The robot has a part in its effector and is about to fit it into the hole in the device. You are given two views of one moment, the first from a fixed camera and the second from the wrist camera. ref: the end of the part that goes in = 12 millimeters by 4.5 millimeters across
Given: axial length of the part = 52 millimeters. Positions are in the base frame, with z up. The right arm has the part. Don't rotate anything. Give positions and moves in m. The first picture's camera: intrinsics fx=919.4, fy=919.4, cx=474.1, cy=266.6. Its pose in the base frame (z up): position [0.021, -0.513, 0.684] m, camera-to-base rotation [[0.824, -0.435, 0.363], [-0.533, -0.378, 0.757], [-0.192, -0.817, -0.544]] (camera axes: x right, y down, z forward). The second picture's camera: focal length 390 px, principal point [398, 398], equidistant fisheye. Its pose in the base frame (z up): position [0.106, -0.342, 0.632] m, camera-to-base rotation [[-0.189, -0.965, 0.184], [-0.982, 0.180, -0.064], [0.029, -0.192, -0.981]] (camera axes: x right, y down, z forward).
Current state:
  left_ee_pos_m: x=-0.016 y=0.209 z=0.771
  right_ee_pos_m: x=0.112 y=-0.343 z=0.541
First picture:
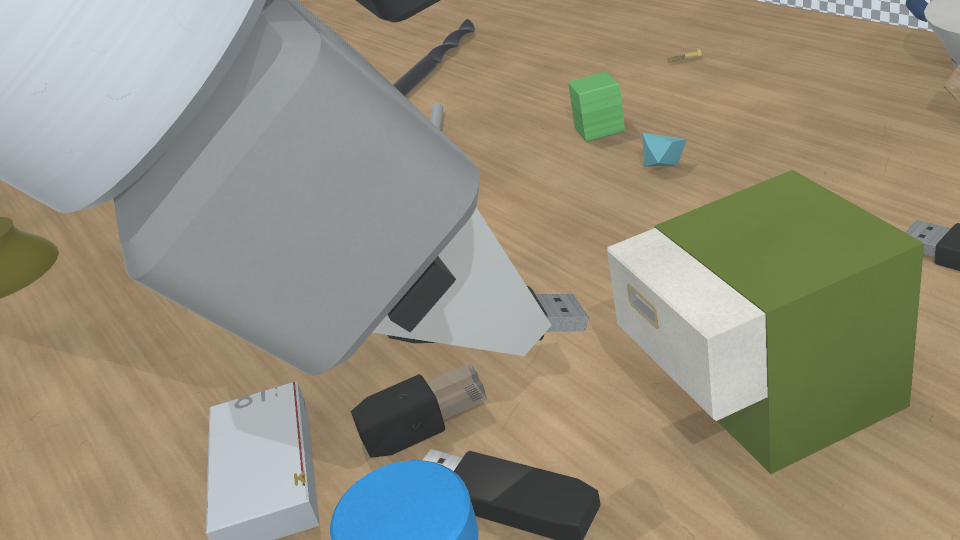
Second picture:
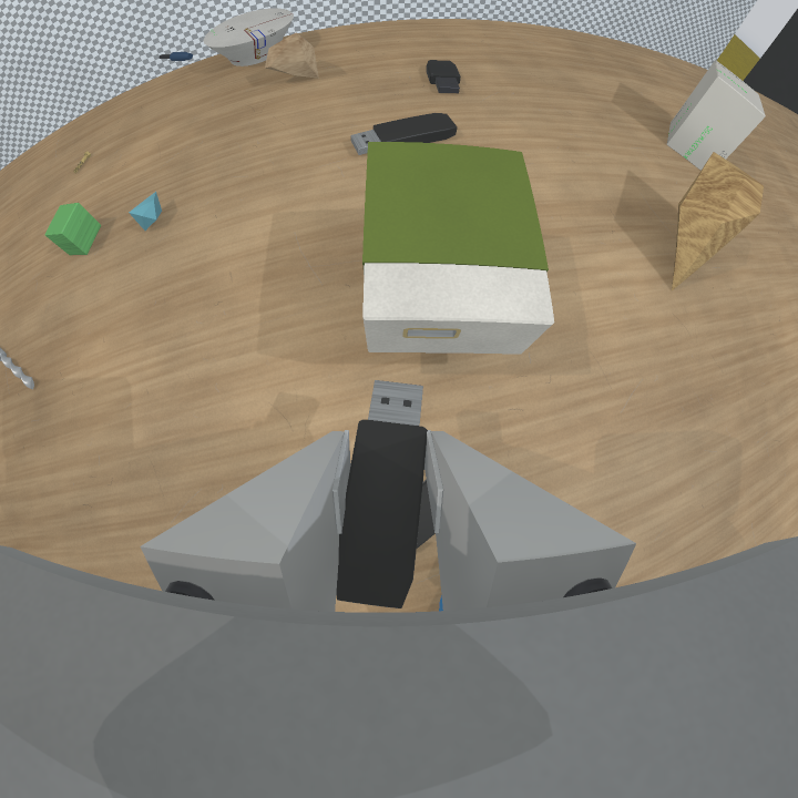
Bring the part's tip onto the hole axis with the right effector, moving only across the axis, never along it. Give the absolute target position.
x=0.110 y=-0.351 z=0.542
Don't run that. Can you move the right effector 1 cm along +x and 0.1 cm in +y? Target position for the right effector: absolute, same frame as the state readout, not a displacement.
x=0.122 y=-0.342 z=0.541
